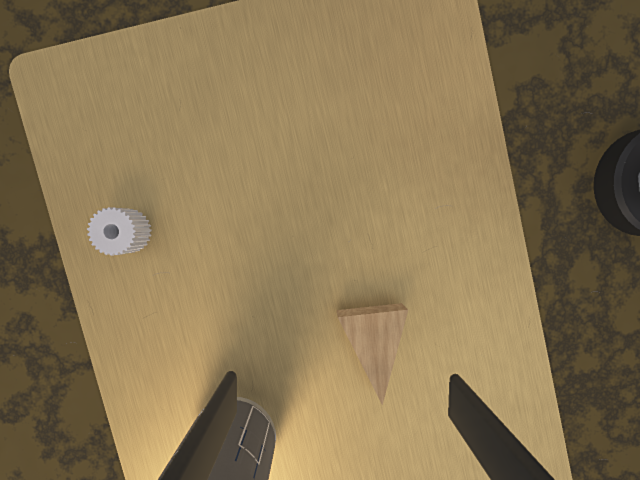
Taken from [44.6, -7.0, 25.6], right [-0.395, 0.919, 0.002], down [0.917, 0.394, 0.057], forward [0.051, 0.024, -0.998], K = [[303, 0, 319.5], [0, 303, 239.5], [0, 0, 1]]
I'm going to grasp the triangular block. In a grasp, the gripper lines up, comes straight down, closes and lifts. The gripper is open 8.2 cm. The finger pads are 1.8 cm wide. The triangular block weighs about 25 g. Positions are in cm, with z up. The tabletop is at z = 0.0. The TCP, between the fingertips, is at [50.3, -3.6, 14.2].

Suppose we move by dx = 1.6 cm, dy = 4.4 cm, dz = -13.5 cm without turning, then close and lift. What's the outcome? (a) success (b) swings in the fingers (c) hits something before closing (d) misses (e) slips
a

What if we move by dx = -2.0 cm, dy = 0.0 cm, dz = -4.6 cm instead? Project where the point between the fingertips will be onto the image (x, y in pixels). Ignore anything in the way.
[351, 311]

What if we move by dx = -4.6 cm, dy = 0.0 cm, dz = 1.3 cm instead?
[399, 295]

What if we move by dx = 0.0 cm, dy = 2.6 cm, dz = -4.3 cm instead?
[381, 367]

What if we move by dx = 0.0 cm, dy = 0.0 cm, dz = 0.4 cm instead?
[343, 399]

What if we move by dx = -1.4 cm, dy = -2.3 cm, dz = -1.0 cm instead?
[302, 329]

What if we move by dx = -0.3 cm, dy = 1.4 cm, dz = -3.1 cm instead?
[365, 362]

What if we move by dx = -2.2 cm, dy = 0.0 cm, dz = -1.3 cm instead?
[361, 329]
